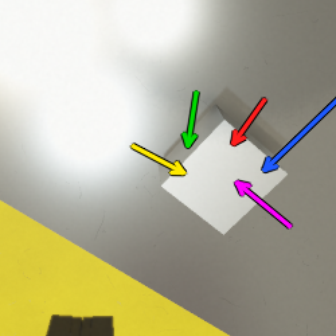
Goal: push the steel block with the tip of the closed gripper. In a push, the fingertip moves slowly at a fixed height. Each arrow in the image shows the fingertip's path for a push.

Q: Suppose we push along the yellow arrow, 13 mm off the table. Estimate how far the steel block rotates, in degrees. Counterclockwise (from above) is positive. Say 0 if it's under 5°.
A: 23

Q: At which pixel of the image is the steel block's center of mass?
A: [219, 169]

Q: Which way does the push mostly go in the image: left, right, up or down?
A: right

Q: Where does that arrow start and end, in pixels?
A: From [133, 146] to [183, 172]
